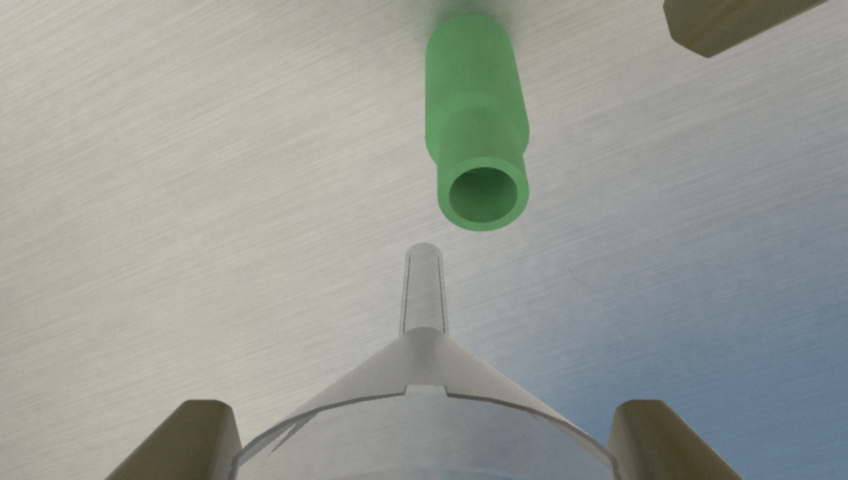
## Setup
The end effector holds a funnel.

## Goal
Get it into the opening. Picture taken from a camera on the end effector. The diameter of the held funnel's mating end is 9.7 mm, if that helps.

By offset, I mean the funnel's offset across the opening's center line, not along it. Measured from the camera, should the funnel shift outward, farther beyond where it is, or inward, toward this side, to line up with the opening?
Inward

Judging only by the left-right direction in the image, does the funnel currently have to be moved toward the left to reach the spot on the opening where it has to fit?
No

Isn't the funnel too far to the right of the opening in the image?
No
